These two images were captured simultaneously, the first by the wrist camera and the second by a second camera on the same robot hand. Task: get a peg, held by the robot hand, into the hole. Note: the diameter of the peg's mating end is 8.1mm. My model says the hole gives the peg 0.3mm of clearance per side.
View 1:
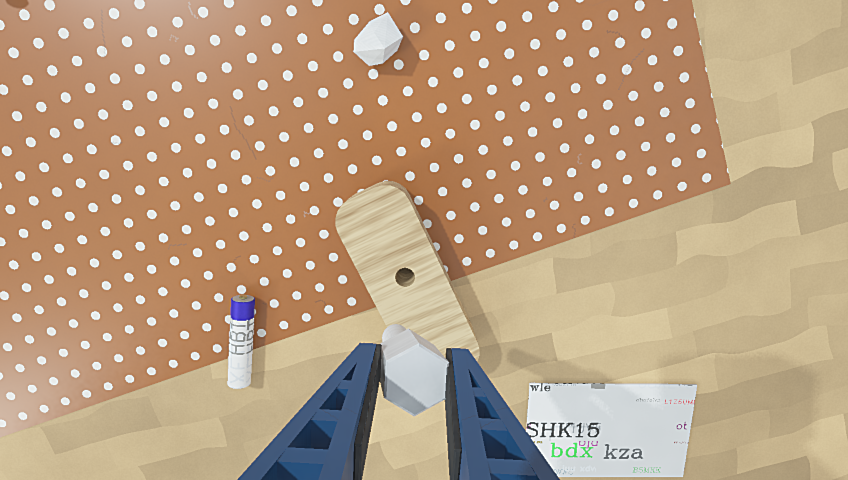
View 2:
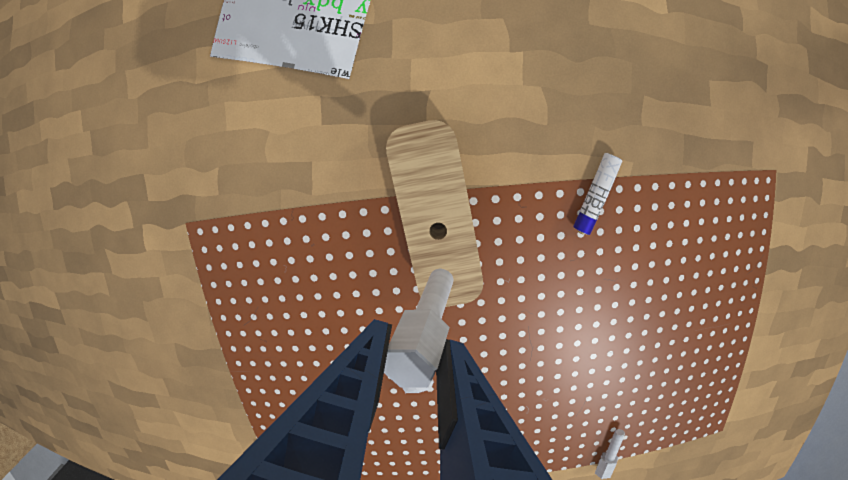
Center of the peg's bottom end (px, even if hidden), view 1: [395, 337]
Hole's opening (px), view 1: [405, 277]
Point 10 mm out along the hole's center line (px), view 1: [404, 284]
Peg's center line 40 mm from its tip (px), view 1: [413, 373]
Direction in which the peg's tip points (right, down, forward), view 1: [-0.16, 0.00, 0.99]
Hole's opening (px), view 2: [438, 231]
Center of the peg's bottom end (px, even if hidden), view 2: [441, 278]
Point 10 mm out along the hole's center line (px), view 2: [437, 237]
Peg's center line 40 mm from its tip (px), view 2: [412, 357]
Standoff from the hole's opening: 60.7 mm
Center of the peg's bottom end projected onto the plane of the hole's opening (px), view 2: [442, 230]
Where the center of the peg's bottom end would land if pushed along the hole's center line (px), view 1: [400, 279]
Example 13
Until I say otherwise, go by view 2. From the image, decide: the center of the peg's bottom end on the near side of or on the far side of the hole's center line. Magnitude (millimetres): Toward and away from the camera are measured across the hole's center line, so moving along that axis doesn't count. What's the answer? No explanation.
Near side, 0.4 mm
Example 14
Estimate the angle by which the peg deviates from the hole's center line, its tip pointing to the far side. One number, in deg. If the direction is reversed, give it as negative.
-10
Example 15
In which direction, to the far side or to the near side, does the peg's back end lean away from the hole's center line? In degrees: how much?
Far side, 10°
